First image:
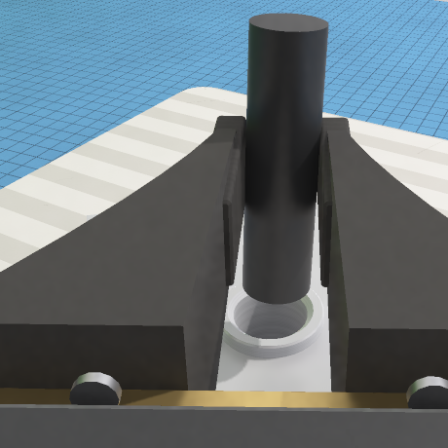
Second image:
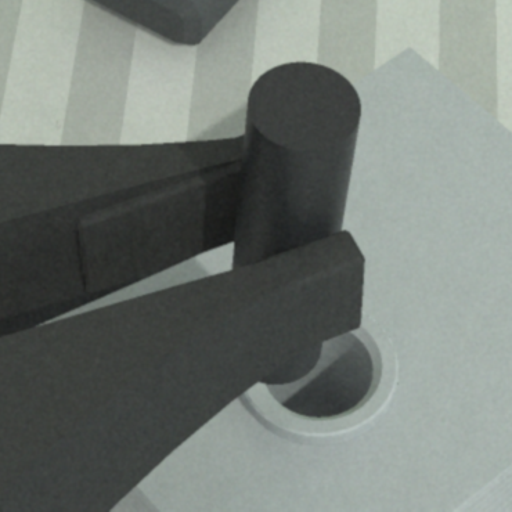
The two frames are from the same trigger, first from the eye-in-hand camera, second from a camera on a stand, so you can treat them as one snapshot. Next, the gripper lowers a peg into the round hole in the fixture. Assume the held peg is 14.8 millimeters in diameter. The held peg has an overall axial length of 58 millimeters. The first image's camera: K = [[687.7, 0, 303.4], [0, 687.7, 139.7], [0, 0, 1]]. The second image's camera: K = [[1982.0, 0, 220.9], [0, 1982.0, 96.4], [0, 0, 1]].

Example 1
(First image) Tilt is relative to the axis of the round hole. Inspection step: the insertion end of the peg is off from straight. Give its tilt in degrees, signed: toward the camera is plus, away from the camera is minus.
3°
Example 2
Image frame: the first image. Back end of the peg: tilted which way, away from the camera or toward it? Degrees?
Away from the camera, 3°
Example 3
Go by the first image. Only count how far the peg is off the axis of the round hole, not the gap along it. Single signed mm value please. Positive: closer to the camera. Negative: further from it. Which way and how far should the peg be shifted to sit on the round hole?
-9
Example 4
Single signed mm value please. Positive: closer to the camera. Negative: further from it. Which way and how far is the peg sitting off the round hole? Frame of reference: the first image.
9
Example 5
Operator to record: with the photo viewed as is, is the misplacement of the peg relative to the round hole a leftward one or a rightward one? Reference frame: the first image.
Rightward
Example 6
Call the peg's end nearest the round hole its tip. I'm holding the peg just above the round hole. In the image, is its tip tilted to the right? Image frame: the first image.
No
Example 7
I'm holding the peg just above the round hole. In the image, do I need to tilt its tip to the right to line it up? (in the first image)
Yes
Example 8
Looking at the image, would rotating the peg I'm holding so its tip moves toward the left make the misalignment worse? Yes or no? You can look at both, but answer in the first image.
Yes
